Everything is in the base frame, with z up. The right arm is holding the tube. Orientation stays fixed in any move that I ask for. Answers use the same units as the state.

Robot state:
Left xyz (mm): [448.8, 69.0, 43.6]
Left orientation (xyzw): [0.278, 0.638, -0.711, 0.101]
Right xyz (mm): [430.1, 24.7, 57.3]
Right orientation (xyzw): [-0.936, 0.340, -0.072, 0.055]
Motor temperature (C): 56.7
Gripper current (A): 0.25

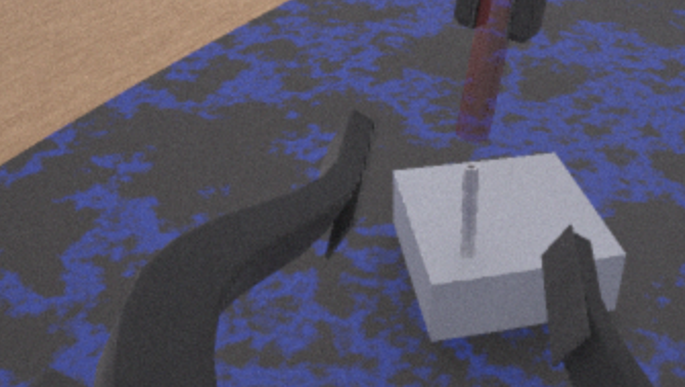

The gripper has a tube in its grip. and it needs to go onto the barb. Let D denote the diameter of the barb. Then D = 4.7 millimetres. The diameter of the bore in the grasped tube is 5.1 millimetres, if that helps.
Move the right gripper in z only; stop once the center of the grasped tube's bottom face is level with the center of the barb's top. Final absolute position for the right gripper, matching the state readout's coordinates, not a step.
[430.1, 24.7, 44.9]
